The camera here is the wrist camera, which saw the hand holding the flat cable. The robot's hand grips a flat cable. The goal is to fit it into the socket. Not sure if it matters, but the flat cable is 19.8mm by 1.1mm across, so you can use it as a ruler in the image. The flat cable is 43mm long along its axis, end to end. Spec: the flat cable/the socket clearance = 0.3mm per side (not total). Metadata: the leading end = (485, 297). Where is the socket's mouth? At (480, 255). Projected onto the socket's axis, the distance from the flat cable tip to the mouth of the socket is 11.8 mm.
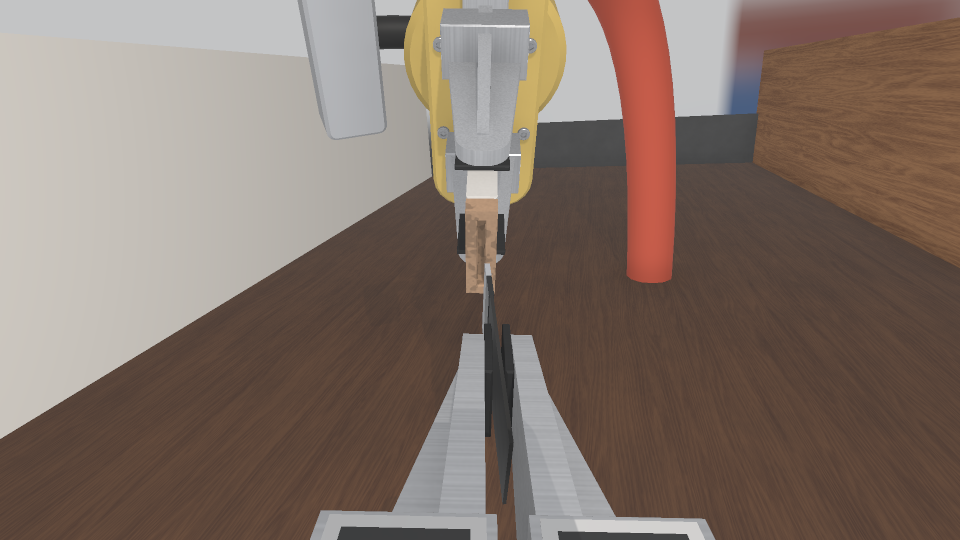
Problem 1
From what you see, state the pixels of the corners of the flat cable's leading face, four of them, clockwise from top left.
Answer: (484, 263), (489, 263), (486, 327), (482, 327)
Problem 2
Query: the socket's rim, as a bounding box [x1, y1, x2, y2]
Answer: [477, 221, 485, 285]
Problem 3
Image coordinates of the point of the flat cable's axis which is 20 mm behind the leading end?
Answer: (494, 366)
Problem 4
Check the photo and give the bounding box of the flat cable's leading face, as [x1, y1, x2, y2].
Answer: [482, 263, 489, 327]
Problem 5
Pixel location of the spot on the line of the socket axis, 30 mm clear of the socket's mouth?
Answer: (478, 354)
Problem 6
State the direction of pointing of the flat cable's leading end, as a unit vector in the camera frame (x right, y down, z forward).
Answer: [-0.08, -0.64, 0.76]
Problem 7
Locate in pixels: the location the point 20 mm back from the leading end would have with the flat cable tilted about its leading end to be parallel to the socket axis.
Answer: (485, 368)
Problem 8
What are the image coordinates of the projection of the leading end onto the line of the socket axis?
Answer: (480, 289)
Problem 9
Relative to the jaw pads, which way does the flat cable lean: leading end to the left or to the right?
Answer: Left
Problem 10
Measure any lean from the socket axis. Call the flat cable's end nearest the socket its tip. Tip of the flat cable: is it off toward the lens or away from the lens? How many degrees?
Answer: Away from the lens, 2.4°
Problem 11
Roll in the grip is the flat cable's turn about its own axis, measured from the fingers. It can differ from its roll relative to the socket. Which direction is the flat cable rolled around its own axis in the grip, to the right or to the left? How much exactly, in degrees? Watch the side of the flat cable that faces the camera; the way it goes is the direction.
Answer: Right, 0.4°
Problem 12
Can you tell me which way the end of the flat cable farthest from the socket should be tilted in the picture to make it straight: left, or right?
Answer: Left
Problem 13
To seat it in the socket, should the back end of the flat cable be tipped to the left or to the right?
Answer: left
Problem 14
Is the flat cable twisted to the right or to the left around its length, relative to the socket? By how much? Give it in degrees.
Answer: Right, 1.0°
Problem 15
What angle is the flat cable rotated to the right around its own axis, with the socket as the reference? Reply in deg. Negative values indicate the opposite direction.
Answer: 1.0
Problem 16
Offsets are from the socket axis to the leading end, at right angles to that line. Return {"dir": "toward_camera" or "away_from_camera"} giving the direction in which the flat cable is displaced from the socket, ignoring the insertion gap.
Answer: {"dir": "away_from_camera"}
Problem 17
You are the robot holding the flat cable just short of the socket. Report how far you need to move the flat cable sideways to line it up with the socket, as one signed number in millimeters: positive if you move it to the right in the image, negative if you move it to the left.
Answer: -1 mm
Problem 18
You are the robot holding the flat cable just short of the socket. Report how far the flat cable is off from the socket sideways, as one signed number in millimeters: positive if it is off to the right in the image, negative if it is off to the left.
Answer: +1 mm
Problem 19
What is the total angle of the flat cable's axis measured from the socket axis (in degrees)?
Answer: 5.7°
